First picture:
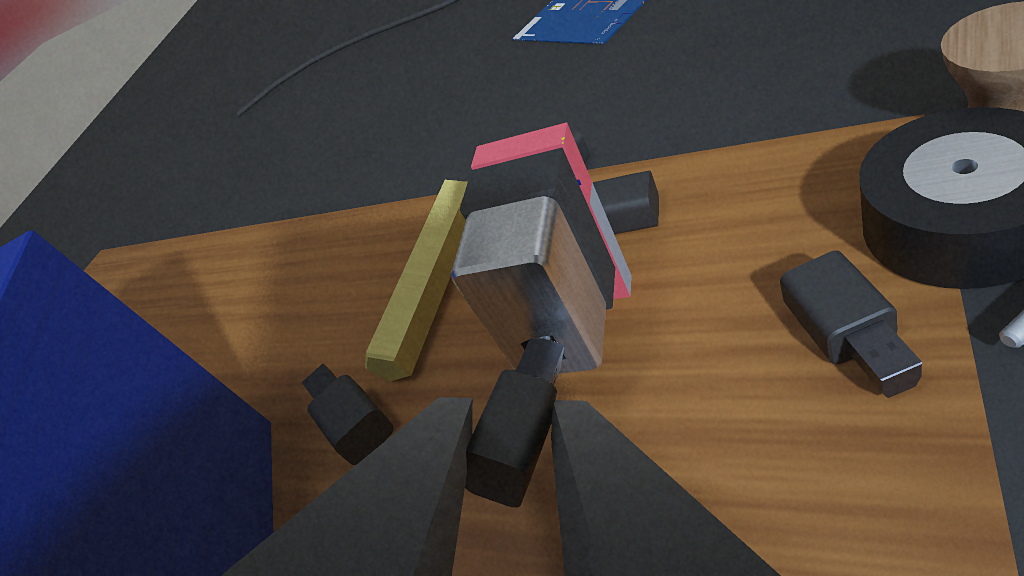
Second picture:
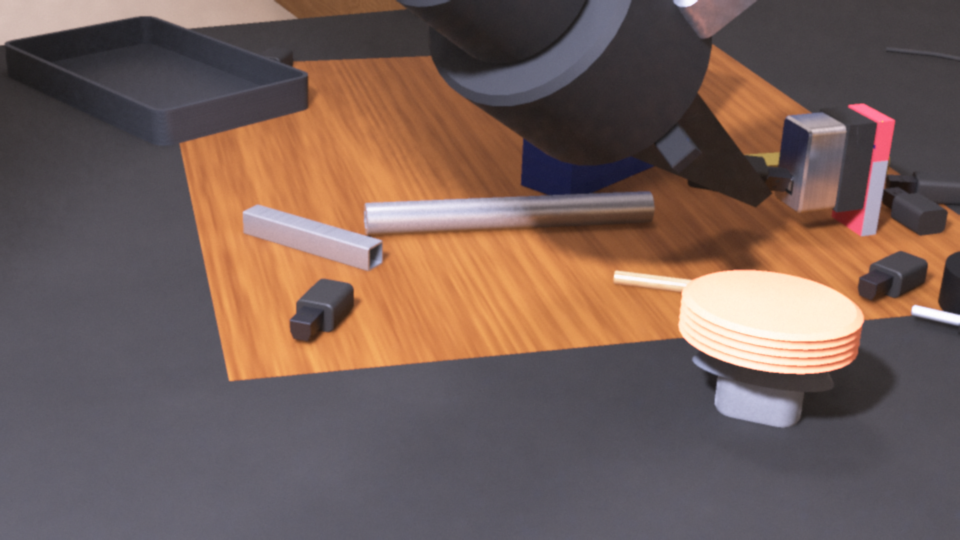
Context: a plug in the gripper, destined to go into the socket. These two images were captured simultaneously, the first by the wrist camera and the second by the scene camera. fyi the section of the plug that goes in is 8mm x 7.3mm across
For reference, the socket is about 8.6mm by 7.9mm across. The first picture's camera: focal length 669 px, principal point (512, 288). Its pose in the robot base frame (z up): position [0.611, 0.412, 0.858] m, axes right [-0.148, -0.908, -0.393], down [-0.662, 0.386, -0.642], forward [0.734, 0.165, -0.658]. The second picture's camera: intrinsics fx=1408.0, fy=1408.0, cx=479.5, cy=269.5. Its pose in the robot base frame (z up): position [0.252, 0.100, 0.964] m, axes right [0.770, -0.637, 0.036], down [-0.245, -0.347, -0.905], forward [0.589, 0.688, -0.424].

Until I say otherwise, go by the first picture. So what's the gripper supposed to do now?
Tilt the plug's tail end 11.0 degrees to the right and 4.3 degrees further from the camera, pivoting on its tip. Roll it 25.2 degrees anticlockwise, as seen from its tail end. Move the plug 1 mm to the left and 4 mm further from the camera. Then guide it straight in.
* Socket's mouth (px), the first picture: (542, 349)
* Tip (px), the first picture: (545, 351)
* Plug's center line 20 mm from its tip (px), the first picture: (514, 428)
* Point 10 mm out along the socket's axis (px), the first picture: (536, 389)
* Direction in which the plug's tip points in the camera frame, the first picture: [0.33, -0.66, 0.67]
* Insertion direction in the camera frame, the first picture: [0.15, -0.75, 0.64]
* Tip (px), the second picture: (786, 179)
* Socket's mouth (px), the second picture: (788, 183)
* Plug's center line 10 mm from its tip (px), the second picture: (764, 176)
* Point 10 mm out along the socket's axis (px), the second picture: (767, 185)
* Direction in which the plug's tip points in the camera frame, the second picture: [0.96, 0.07, 0.28]
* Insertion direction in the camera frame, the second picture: [0.93, -0.12, 0.34]
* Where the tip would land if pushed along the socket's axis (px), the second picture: (792, 178)
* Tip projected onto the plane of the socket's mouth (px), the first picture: (547, 340)

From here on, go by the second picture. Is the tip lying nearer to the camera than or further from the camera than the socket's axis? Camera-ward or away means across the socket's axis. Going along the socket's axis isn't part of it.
Nearer

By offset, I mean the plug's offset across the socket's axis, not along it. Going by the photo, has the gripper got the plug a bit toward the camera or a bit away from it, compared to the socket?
A bit toward the camera, 3 mm.
